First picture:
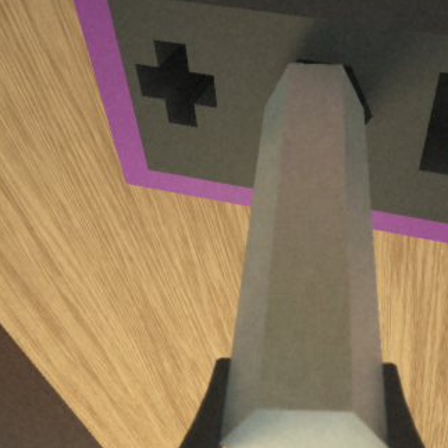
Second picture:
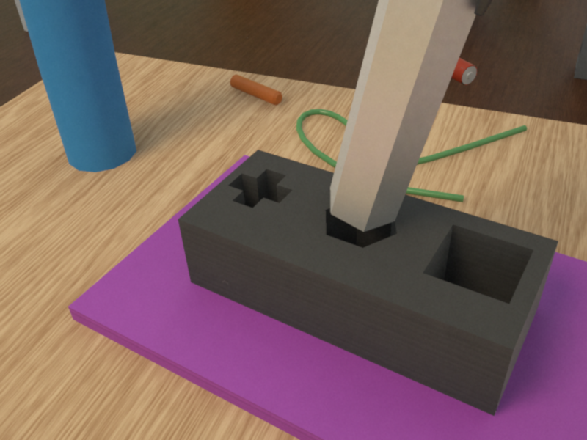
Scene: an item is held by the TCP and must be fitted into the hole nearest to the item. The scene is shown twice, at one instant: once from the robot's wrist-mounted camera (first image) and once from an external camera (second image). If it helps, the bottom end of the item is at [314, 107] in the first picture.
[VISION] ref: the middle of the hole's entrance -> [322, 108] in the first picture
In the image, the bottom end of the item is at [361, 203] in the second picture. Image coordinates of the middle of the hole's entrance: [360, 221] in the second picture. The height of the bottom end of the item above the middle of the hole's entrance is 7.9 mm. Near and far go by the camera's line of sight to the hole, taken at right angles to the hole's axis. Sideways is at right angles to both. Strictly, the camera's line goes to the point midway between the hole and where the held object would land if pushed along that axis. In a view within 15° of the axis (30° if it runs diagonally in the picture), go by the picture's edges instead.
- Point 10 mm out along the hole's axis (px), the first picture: [316, 121]
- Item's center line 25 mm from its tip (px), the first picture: [313, 146]
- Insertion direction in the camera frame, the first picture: [0.25, -0.75, 0.62]
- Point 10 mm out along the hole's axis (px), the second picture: [360, 205]
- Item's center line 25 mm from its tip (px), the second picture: [373, 168]
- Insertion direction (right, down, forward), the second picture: [0.04, 0.77, 0.63]
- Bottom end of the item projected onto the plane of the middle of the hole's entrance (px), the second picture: [361, 216]
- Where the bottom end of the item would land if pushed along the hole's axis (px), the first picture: [319, 97]
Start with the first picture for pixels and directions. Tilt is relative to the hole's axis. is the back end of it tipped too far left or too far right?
right
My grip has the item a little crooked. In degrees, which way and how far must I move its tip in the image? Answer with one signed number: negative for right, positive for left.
-13°
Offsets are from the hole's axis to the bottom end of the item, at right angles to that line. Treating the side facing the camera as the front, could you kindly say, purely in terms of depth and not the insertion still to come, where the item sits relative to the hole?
In front of it
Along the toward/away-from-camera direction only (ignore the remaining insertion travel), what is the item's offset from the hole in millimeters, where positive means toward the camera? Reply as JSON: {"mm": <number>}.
{"mm": 3.3}
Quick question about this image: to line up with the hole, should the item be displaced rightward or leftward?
It should be displaced rightward.
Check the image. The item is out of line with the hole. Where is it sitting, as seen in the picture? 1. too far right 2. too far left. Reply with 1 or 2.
2
